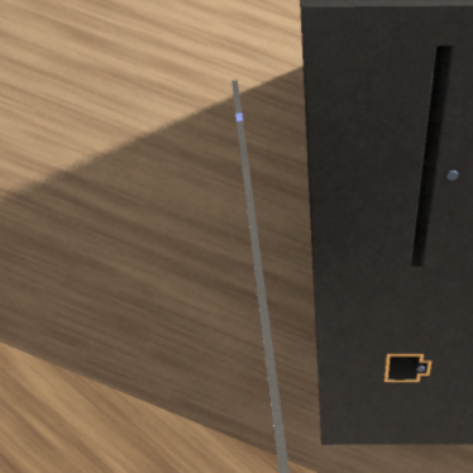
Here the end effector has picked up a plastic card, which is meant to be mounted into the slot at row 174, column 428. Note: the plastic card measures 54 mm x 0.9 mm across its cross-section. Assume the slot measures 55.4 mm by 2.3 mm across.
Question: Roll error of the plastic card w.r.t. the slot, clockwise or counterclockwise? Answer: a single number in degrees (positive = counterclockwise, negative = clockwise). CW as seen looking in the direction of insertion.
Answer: -1

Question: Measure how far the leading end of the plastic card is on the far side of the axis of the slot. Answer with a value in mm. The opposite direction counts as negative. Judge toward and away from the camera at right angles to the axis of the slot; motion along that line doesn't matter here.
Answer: 5

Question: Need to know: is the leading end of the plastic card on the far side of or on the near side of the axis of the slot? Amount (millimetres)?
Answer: Far side, 5 mm

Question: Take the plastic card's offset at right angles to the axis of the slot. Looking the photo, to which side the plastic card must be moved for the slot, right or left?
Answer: Right

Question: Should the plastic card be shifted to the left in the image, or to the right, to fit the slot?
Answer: It should be shifted to the right.

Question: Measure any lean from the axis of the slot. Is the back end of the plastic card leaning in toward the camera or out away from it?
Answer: toward

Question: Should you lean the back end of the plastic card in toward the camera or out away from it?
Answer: away

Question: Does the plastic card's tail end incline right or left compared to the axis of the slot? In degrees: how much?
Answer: Right, 10 deg

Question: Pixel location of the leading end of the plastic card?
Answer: (248, 202)

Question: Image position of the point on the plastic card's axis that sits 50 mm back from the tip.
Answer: (282, 470)

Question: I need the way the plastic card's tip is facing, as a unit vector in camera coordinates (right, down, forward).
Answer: [-0.17, -0.66, 0.73]

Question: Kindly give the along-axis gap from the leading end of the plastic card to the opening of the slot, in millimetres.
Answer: 2 mm

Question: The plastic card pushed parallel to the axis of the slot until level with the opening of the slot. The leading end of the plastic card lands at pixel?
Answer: (249, 194)

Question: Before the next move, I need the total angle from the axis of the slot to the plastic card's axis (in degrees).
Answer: 11 deg
